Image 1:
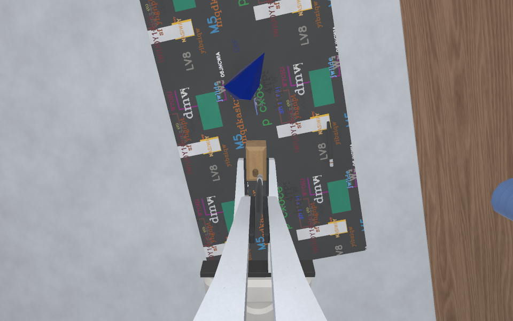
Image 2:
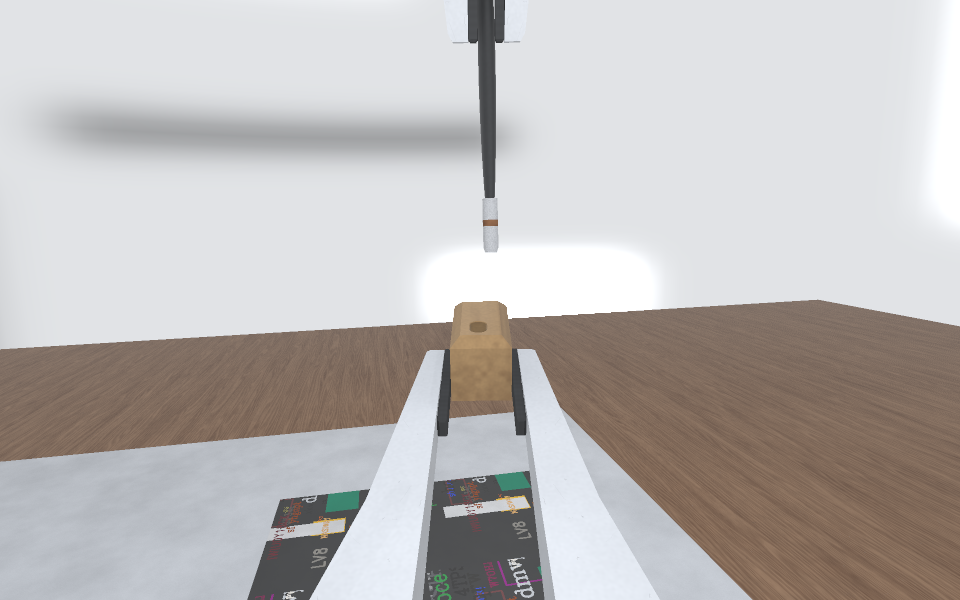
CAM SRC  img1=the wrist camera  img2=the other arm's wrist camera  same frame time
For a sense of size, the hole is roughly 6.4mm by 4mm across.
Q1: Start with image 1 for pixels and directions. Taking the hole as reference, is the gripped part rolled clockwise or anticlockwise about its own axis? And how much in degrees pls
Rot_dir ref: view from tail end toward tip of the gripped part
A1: 6.8 deg anticlockwise
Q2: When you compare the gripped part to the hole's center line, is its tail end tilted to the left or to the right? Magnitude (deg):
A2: 1.0 deg left
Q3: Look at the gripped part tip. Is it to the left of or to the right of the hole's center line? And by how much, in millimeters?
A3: 3 mm right
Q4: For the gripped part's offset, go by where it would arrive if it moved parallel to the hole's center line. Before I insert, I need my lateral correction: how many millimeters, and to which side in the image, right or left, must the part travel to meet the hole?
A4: 3 mm, left
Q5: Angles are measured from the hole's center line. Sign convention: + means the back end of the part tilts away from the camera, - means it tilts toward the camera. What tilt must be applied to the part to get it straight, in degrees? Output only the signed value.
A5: +14.4
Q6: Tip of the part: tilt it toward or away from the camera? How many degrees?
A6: Toward, 14.4°
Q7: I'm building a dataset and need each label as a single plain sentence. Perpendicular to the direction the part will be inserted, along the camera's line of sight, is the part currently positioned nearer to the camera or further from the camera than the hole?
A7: It is positioned nearer to the camera.
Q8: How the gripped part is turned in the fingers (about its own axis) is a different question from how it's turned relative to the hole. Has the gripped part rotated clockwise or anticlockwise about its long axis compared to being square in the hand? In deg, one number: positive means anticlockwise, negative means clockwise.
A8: 6.8
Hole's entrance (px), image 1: (255, 173)
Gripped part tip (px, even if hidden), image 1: (260, 178)
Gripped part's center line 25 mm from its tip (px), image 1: (259, 187)
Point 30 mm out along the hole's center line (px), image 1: (254, 194)
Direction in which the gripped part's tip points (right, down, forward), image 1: [0.02, -0.14, 0.99]
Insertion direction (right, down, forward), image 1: [0.01, -0.38, 0.92]
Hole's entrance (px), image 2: (478, 326)
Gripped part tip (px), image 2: (490, 252)
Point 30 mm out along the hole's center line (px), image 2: (476, 200)
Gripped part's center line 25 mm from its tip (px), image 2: (488, 142)
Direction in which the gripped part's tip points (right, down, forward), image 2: [0.02, 0.99, 0.12]
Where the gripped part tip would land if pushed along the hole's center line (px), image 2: (491, 319)
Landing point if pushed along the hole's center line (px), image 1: (259, 167)
